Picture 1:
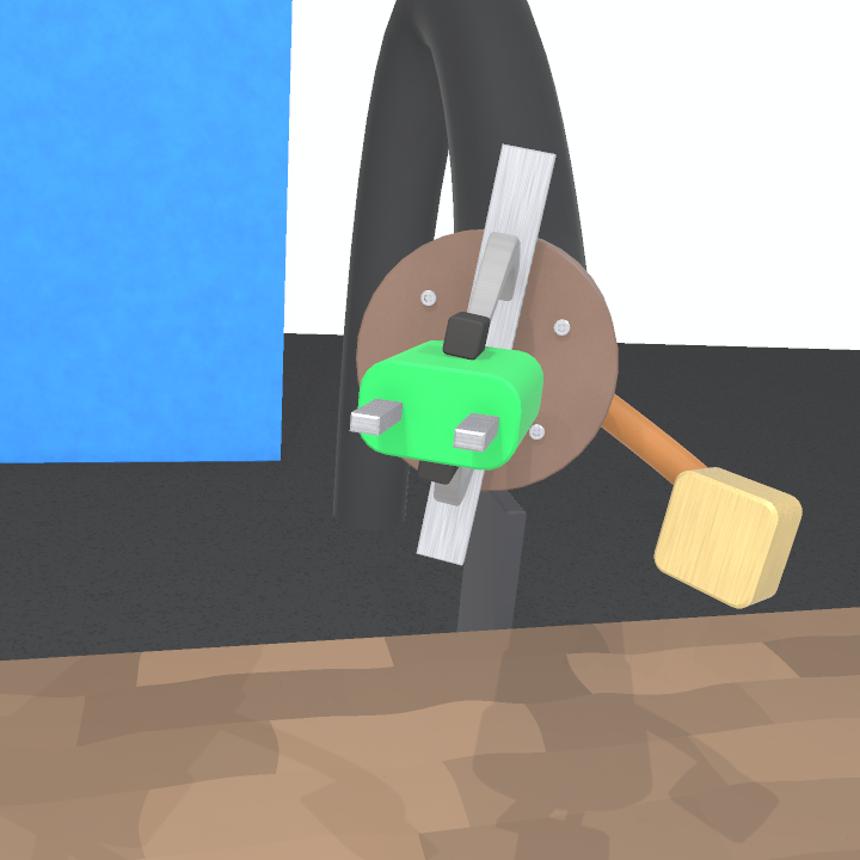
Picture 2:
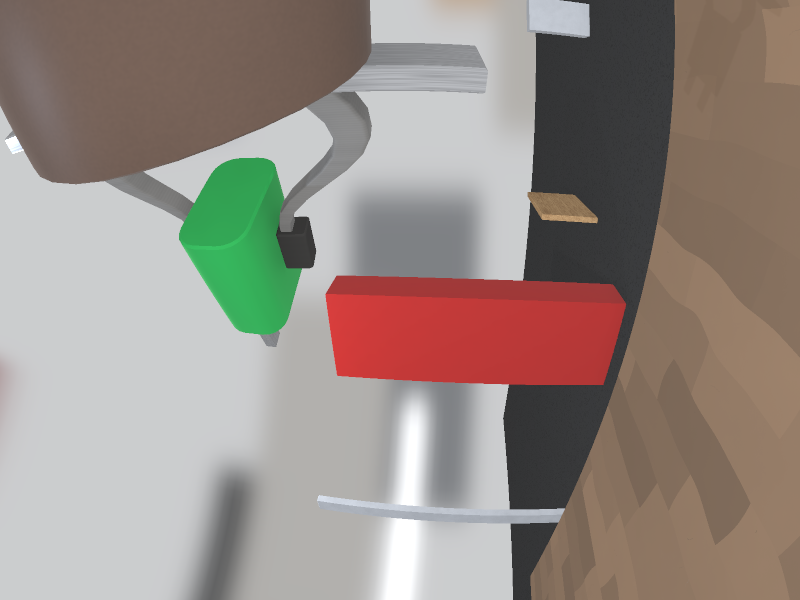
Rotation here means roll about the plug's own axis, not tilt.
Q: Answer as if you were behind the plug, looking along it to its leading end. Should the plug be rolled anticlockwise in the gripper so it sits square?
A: Yes
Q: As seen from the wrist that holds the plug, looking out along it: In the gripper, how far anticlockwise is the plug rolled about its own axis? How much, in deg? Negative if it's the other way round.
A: -6
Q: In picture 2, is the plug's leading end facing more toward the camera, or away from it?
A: Away
